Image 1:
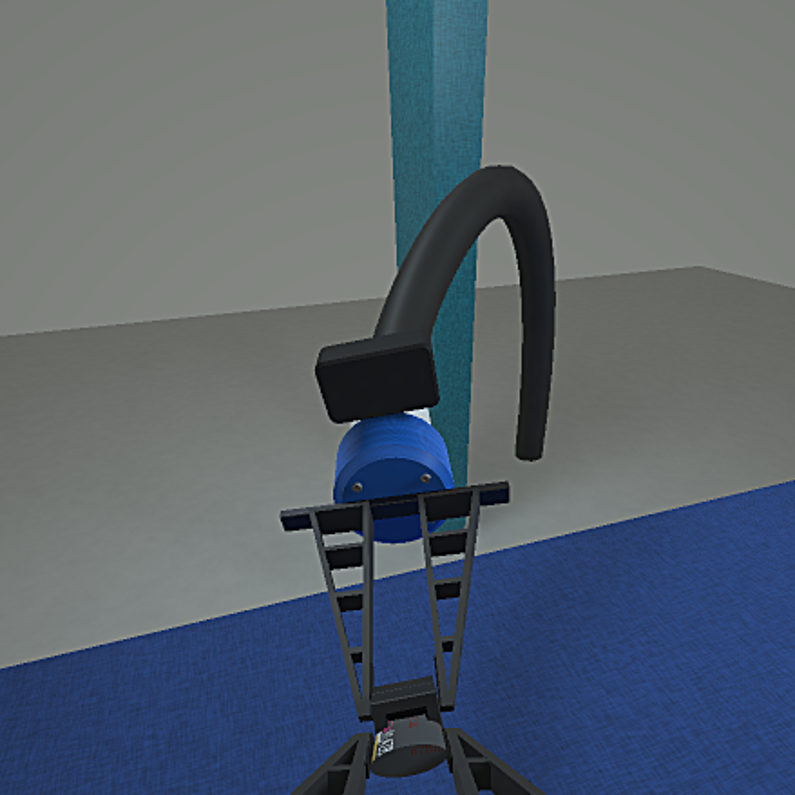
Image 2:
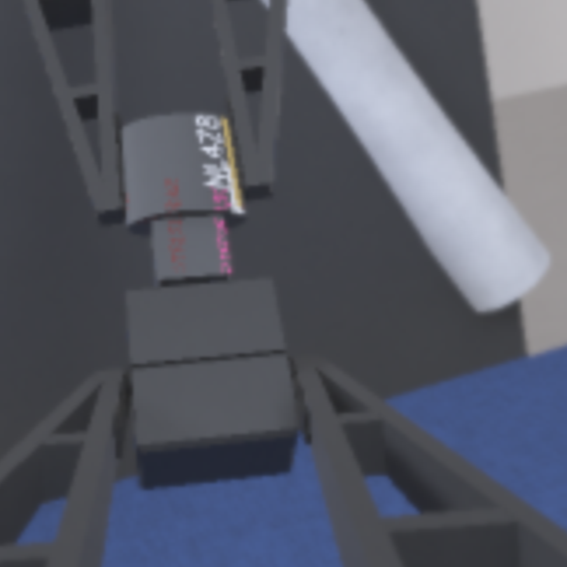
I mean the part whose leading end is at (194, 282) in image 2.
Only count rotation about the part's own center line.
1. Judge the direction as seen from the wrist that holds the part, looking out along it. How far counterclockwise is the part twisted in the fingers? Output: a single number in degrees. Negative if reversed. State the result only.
8
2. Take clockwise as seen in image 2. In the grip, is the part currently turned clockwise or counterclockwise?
clockwise
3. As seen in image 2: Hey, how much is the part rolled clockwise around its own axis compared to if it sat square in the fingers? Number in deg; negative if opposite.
8
